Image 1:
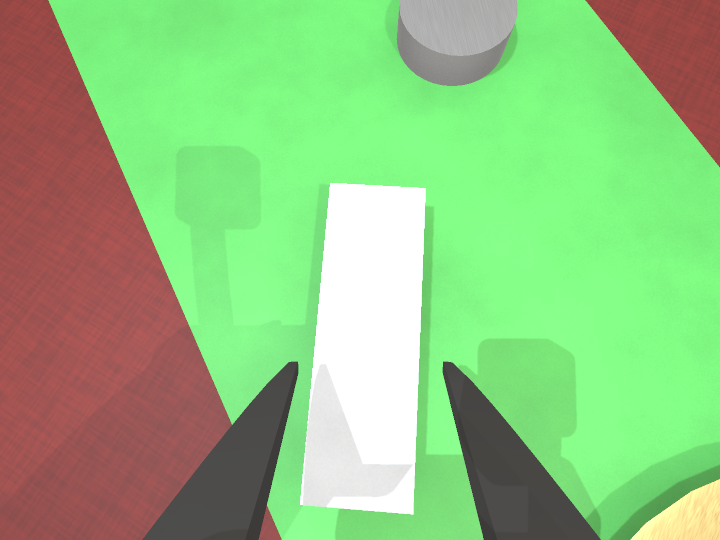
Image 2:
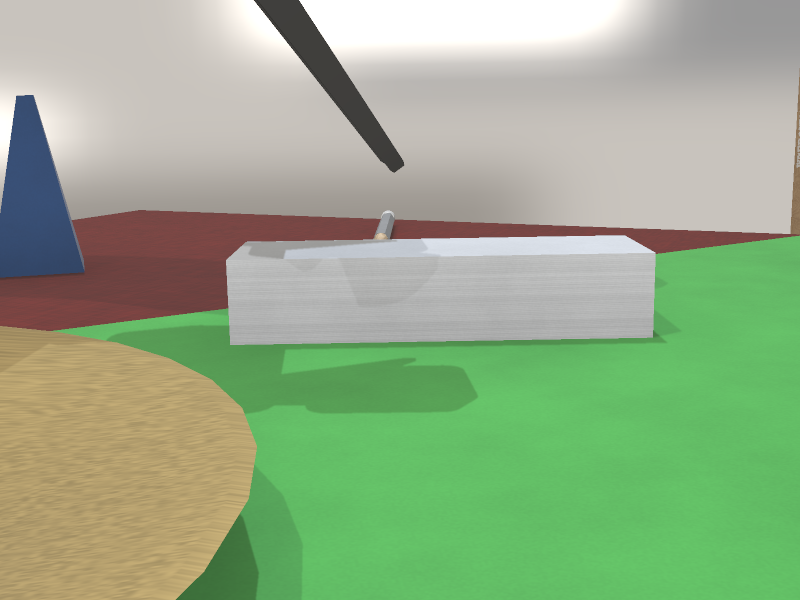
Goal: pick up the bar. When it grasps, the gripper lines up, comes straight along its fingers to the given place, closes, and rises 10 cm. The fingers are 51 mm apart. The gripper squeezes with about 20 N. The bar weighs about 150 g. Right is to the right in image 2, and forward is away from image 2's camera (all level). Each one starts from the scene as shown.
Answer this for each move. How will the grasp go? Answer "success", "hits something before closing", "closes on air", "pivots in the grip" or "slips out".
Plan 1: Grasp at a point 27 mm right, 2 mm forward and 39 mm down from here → success
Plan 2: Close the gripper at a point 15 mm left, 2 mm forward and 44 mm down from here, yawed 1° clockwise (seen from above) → success
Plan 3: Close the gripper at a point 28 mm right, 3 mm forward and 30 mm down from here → success
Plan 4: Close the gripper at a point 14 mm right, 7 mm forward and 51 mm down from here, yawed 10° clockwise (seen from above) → hits something before closing
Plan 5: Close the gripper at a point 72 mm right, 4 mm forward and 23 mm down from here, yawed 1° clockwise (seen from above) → closes on air
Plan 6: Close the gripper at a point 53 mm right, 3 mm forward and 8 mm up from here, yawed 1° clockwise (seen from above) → closes on air
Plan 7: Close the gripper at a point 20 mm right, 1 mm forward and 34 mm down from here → success
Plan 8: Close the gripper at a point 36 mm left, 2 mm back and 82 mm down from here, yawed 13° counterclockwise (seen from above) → hits something before closing
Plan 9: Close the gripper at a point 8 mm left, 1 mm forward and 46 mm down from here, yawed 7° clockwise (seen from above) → success
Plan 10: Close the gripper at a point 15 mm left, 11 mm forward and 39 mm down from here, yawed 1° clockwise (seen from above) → hits something before closing
